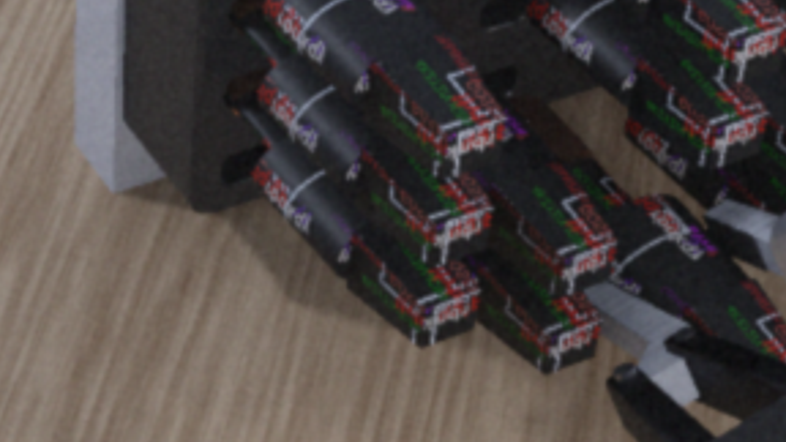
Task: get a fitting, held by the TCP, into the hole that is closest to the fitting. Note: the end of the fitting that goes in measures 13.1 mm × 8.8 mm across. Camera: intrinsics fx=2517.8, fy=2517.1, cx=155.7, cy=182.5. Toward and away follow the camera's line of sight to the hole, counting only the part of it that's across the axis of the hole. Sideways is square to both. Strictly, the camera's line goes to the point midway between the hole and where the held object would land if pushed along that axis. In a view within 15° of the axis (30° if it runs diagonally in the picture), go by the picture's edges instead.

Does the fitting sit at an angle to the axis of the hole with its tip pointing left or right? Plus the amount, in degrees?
0.1° right
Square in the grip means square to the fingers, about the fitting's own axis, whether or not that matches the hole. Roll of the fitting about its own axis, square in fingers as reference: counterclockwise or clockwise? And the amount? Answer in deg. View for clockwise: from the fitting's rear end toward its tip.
16.4° clockwise
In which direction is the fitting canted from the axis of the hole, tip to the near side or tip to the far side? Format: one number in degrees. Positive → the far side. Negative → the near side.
0.1
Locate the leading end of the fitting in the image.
(512, 108)
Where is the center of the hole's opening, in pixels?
(494, 86)
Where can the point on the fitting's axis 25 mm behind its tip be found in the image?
(571, 169)
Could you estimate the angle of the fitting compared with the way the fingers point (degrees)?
29.4
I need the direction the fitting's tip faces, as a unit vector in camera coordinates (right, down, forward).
[-0.46, -0.59, 0.66]
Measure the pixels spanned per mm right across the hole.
4.1
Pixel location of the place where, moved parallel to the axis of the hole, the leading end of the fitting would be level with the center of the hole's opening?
(494, 90)
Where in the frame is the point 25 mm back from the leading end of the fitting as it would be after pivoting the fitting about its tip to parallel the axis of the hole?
(571, 169)
